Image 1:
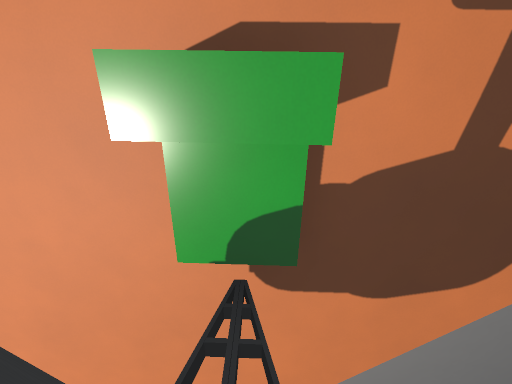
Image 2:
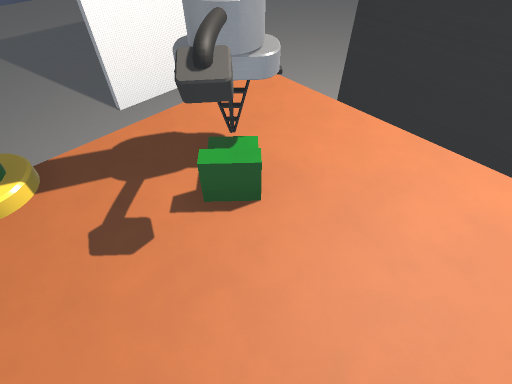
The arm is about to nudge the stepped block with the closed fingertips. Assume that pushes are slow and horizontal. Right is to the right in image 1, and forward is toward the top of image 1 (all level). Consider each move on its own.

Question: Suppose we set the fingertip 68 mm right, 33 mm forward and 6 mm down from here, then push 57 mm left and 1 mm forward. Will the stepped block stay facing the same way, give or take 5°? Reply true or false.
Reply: false

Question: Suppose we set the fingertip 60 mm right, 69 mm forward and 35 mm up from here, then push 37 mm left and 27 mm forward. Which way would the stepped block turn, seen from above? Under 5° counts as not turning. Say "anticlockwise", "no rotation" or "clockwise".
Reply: anticlockwise

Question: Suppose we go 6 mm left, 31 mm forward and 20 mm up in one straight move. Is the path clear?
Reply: Yes
